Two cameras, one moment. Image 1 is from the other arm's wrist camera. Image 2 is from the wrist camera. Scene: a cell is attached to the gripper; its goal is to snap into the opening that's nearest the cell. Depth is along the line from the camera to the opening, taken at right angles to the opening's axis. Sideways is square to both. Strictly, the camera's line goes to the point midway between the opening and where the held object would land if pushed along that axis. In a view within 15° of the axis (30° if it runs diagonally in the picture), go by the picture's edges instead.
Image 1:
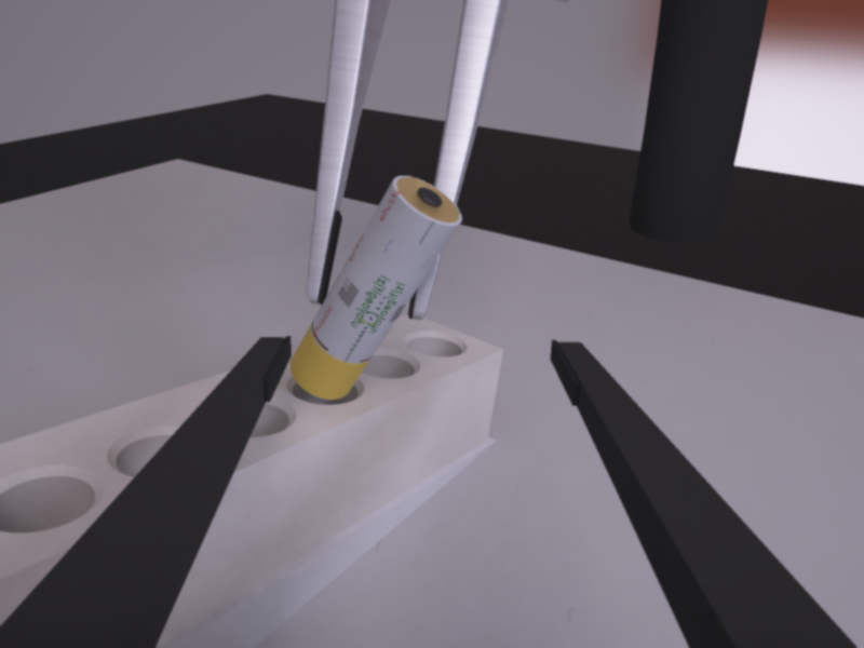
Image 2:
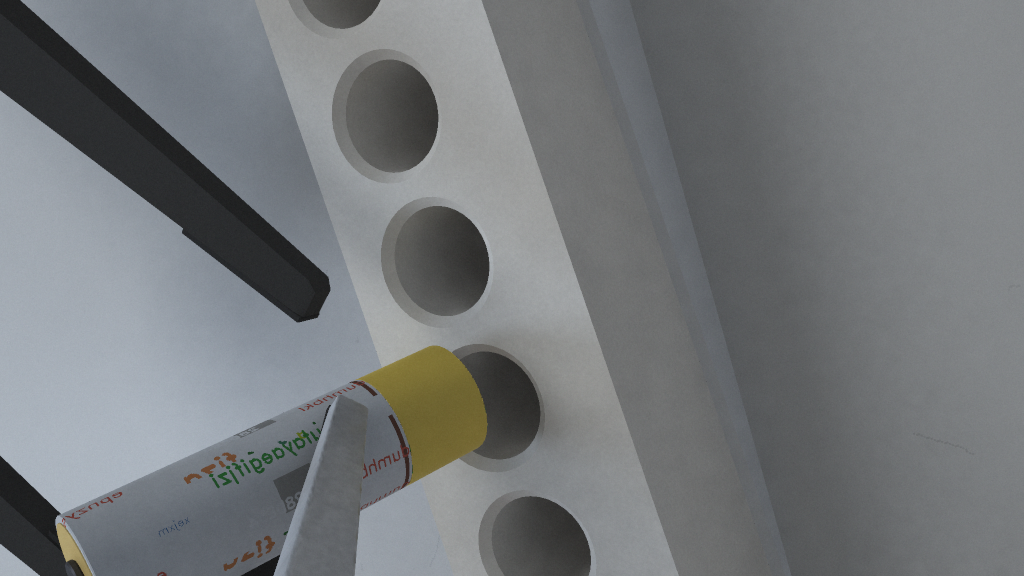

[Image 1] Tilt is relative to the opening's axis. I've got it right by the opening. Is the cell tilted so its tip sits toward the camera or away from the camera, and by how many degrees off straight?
Tip away from the camera, 17°
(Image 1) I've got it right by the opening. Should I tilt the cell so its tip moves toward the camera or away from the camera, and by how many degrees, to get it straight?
Tip toward the camera, 17°
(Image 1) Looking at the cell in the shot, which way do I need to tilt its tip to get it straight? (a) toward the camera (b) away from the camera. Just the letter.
a
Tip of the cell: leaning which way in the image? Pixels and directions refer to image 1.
Left
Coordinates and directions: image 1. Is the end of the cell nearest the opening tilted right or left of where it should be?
left
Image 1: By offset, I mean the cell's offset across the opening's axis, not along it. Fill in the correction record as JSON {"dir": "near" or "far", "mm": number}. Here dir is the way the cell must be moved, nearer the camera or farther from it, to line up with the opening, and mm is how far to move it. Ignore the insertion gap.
{"dir": "far", "mm": 4.5}
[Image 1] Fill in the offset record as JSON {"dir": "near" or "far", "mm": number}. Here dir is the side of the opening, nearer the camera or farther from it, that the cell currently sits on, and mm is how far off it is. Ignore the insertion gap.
{"dir": "near", "mm": 4.5}
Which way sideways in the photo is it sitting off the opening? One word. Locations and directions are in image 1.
left
